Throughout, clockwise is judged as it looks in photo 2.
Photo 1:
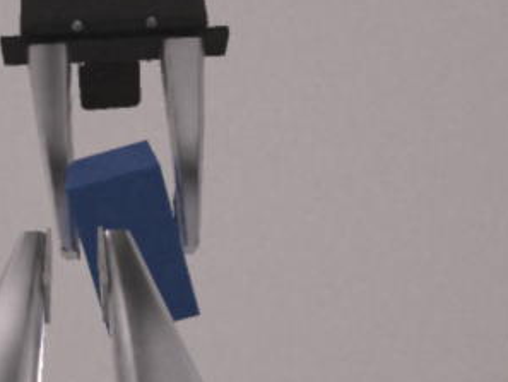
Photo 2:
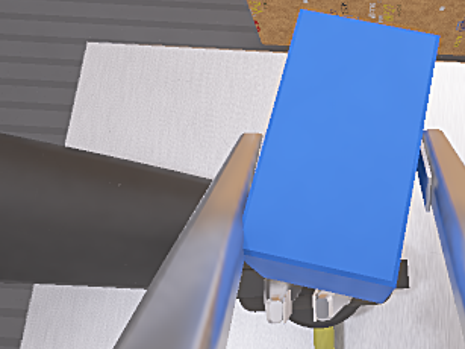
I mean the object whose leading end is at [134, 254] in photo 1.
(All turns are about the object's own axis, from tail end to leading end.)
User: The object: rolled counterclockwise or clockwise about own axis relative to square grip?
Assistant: Clockwise
